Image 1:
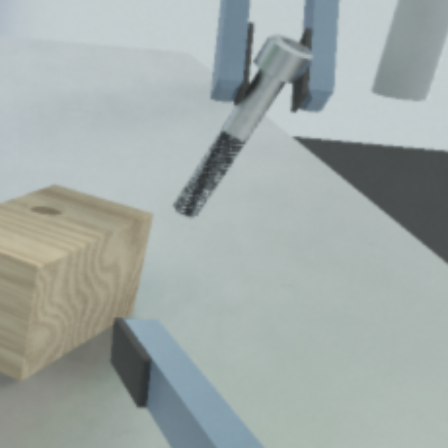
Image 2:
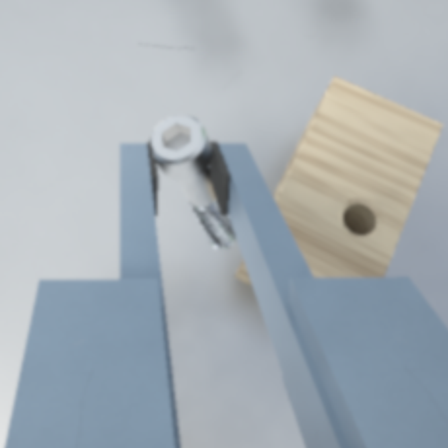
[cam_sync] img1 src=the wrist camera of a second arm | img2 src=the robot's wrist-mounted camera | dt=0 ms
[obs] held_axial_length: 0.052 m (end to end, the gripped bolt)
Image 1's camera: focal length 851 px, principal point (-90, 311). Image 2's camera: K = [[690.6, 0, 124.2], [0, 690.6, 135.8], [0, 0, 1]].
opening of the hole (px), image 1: (45, 207)
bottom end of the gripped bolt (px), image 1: (184, 211)
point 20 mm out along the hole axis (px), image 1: (56, 140)
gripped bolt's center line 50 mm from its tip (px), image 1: (287, 52)
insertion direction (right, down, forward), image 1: [-0.07, 0.90, 0.44]
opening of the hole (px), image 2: (361, 218)
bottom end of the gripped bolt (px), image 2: (223, 236)
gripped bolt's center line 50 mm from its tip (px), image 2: (179, 143)
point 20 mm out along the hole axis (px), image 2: (386, 193)
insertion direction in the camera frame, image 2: [0.00, 0.42, 0.91]
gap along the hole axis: 3 mm
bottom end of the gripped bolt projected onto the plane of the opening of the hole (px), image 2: (221, 239)
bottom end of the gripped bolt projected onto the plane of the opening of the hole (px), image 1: (182, 220)

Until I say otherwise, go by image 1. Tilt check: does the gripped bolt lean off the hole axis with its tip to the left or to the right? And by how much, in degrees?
left, 18°

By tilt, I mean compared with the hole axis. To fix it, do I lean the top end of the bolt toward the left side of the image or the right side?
Left side

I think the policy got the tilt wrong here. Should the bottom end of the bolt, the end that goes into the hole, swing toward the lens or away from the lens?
toward

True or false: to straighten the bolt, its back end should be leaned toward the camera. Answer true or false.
false

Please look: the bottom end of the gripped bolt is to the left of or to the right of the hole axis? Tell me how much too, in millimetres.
right, 39 mm

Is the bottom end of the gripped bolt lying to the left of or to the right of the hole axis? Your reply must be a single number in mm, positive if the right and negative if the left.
39

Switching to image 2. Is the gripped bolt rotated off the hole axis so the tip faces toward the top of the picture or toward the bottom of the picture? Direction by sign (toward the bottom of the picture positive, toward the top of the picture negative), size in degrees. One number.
8

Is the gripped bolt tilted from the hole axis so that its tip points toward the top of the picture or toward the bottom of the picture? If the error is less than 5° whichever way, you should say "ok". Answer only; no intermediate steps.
down

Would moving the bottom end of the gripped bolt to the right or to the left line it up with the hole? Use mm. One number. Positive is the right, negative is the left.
39

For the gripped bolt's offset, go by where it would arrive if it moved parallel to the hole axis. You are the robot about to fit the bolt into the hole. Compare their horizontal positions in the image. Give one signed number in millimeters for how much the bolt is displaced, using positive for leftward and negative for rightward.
+39 mm
